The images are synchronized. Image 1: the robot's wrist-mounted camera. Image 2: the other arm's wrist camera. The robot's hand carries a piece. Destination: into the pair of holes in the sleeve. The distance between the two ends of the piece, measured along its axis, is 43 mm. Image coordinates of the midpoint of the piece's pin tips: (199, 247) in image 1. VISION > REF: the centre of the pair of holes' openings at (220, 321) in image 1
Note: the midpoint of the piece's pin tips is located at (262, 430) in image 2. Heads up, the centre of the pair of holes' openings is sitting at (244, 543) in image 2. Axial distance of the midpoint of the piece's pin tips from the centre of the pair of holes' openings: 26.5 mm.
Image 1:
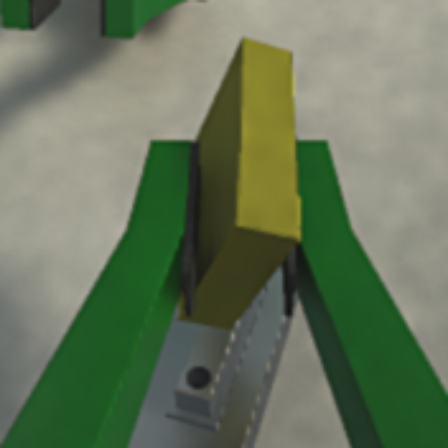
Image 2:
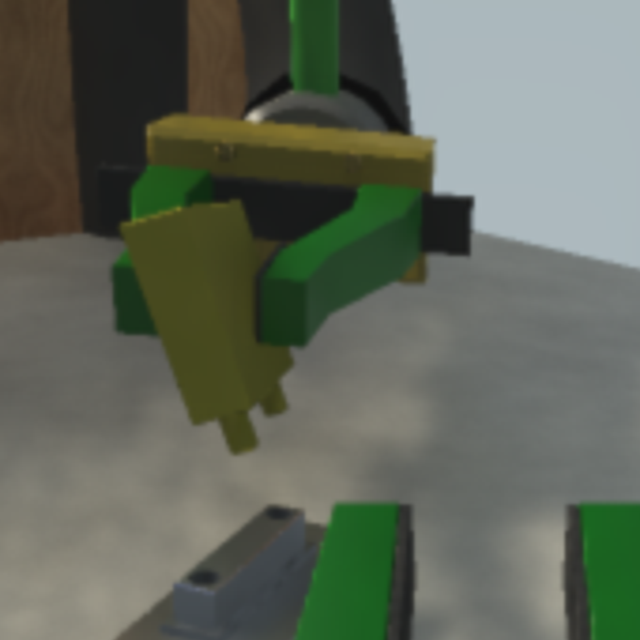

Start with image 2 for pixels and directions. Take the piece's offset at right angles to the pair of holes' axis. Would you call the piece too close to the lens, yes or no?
Yes
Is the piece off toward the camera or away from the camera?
toward the camera
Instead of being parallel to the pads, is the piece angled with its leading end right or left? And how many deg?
right, 20°
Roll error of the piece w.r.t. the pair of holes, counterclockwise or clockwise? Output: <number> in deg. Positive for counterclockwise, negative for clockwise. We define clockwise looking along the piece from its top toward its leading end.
17
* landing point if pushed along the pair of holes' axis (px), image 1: (203, 316)
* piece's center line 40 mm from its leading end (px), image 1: (262, 137)
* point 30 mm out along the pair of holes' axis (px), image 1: (218, 243)
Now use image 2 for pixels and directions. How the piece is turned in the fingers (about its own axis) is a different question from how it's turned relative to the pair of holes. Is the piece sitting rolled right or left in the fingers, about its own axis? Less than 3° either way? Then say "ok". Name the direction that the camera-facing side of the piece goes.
ok
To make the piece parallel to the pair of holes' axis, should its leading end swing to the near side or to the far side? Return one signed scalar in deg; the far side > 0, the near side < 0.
12
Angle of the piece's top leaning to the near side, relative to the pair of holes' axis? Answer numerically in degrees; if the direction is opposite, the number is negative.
-12
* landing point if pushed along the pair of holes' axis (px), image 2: (263, 548)
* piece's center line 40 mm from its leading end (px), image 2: (192, 229)
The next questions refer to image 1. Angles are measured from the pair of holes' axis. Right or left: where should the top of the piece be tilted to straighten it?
left
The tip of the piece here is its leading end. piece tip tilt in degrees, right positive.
-19
